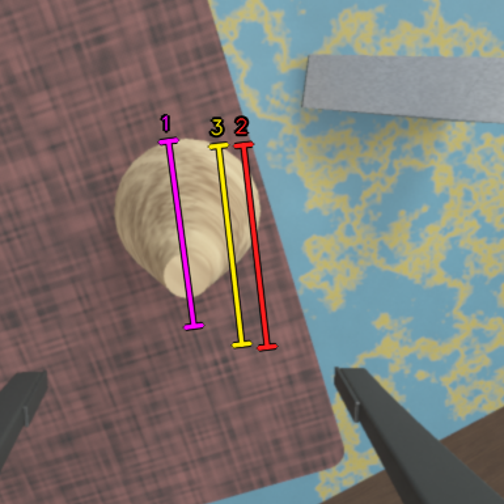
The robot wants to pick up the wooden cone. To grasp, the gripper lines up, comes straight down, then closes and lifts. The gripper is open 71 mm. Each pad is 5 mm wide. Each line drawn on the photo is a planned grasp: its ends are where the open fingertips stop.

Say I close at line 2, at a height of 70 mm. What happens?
The fingers miss it, and close on air.
